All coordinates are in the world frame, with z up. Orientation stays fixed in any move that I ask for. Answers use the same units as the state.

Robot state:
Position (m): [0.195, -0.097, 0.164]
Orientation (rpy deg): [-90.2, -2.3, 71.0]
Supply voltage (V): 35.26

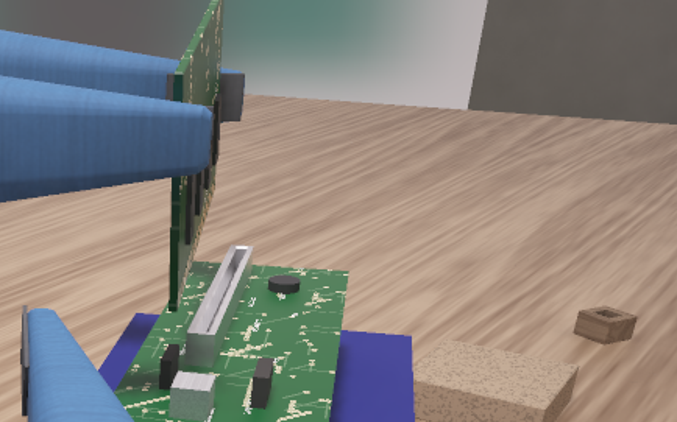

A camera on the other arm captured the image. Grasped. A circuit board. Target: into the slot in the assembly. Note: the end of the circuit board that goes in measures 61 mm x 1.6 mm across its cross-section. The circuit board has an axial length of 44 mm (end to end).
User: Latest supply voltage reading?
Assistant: 35.26 V
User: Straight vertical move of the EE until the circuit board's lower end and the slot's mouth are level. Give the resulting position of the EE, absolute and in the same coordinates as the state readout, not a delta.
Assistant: [0.195, -0.097, 0.152]
